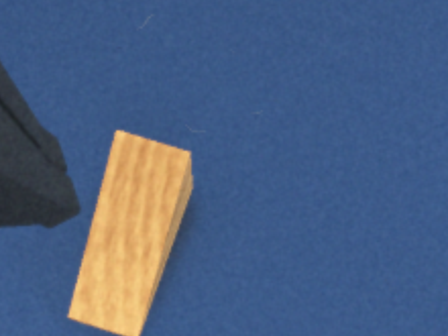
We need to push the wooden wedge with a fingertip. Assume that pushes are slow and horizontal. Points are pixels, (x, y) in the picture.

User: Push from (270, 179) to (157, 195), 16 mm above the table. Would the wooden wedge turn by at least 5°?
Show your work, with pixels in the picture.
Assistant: In the picture, it goes mostly left.
The center of mass is at (137, 221). Projected to the push's height, it's at (135, 216).
The push's line passes above the center of mass.
Pushing left, above the center of mass, turns it counterclockwise.
Answer: Yes.
